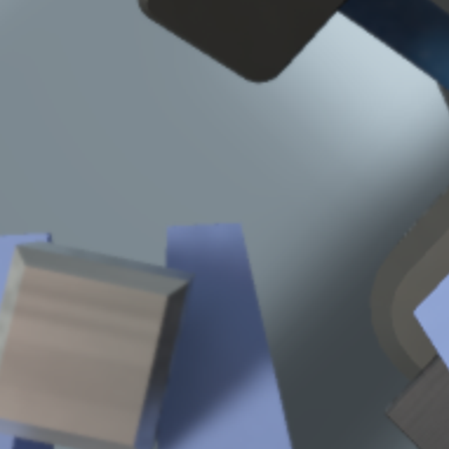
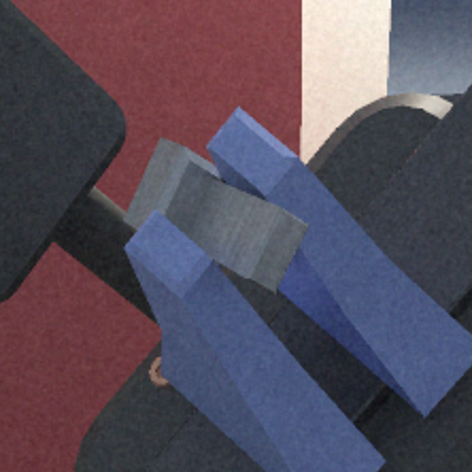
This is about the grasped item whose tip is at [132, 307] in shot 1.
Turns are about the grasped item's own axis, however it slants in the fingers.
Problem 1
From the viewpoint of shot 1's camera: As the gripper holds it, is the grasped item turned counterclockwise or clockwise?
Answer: Clockwise
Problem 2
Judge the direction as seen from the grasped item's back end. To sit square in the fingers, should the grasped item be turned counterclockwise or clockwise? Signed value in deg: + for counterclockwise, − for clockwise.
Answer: 15
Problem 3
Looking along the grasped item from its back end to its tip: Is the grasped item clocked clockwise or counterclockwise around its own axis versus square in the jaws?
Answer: Clockwise
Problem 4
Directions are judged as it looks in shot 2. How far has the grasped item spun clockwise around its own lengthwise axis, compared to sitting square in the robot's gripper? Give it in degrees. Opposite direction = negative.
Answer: -15
